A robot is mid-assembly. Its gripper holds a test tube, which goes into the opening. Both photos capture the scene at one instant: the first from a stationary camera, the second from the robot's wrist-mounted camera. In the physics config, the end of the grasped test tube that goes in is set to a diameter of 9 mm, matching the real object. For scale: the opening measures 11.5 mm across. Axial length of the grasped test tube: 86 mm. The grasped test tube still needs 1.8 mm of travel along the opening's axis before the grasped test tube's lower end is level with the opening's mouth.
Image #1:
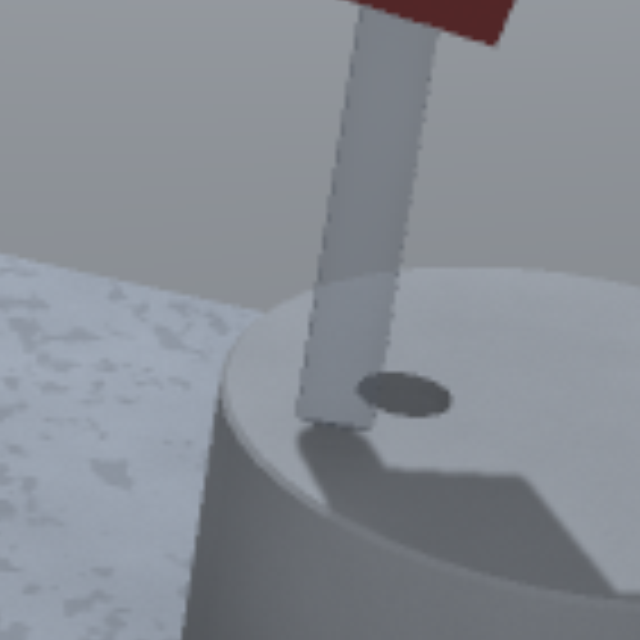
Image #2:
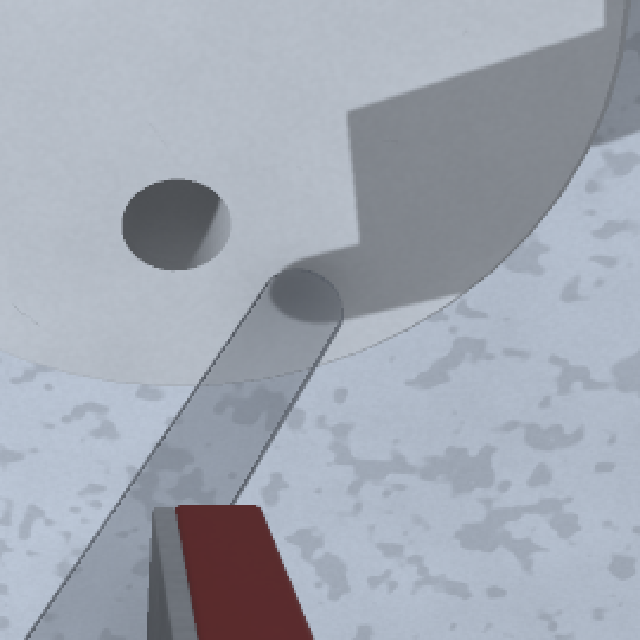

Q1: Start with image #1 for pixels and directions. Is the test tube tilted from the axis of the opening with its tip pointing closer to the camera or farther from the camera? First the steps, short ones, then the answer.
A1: If it were straight, the test tube would be seen about 63° from end-on
It's seen about 87° from end-on
Its rear end leans 87 - 63 = 24° farther from the camera, so its tip points closer to the camera
Answer: closer
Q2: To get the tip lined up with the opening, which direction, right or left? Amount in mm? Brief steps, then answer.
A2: Tip at x=334, y=424, opening at x=404, y=394
Gap along the axis ≈ 1.8 mm
Pushed straight in, it lands at x=331, y=438
Its miss has a component of 63.9 px left
Scale that way ≈ 8.63 px/mm
Offset = 63.9 / 8.63 = 7.4 mm
Answer: 7.4 mm right
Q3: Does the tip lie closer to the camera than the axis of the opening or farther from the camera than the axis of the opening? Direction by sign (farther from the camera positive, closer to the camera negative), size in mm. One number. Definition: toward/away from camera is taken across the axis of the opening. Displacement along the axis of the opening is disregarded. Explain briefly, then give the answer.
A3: Image #1: tip at x=334, y=424, opening at x=404, y=394
Image #2: tip at x=305, y=302, opening at x=176, y=225
Let g be the gap along the axis, d the offset away from image #1's camera, and s the offset to the right in image #1
s ≈ -7.4 mm
In image #1 it looks -4.8 mm out along the axis: 0.9 g + 0.44 d + 0.01 s = -4.8
In image #2 it looks 13.3 mm across the axis (right is positive): -0.99 d + 0.12 s = 13.3
Solving: g = 1.8 mm, d = -14.3 mm
Answer: -14.3
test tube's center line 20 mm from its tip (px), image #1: x=361, y=250
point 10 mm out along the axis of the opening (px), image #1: x=418, y=318
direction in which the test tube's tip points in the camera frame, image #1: [-0.14, 0.98, 0.15]
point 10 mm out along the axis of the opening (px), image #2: x=178, y=279
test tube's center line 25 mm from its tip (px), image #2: x=218, y=437
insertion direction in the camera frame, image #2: [0.07, -0.56, 0.82]
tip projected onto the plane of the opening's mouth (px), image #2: x=304, y=292
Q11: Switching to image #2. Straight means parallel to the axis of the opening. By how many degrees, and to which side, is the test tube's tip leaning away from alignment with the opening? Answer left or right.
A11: 23 degrees, right
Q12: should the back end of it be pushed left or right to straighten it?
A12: right
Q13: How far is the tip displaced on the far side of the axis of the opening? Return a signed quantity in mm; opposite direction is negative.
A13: 10.0
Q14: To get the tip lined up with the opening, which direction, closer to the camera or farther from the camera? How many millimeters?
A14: 10.0 mm closer
